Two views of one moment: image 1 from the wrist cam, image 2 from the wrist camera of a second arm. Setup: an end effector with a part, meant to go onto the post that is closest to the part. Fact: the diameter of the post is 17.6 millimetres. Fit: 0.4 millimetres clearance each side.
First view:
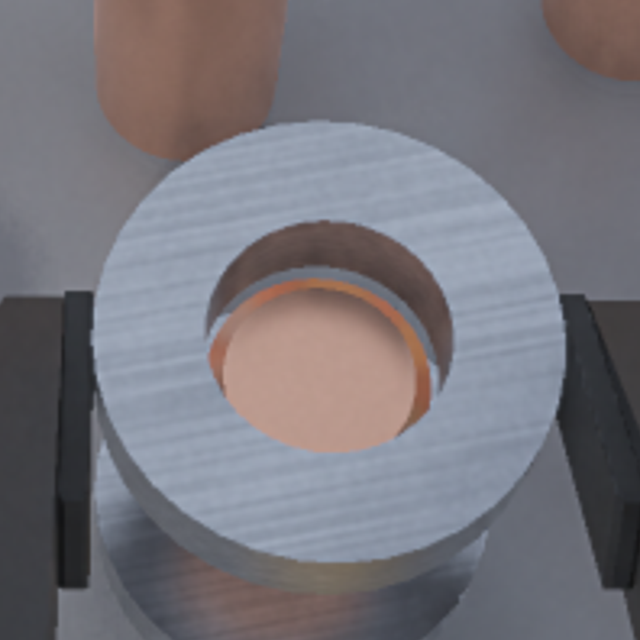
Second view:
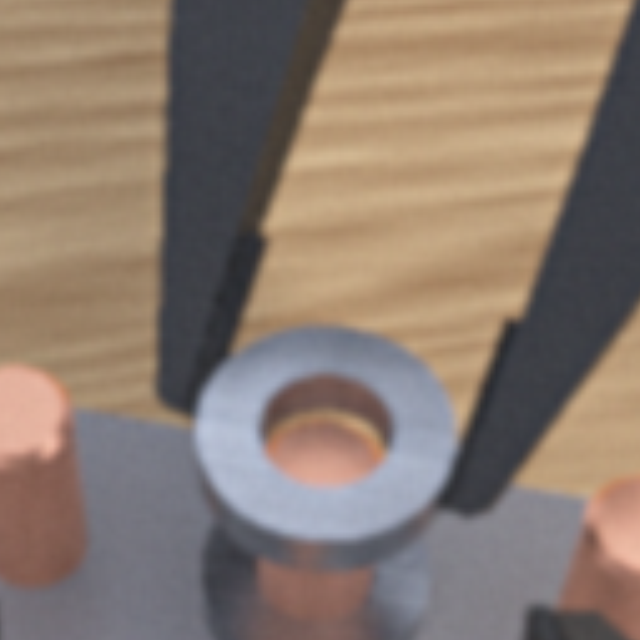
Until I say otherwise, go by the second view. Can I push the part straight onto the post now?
Yes. It's lined up and straight, so push it straight on.
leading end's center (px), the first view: (319, 376)
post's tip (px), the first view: (319, 377)
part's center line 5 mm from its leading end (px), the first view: (325, 353)
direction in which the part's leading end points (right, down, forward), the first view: [-0.03, 0.35, 0.94]
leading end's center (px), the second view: (323, 465)
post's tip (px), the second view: (323, 466)
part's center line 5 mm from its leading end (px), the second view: (324, 445)
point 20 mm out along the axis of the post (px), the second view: (330, 379)
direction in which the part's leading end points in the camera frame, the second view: [0.03, 0.46, 0.89]
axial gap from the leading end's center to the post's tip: 0.1 mm
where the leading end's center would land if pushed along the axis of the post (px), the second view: (323, 466)
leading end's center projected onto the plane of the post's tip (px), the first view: (319, 377)
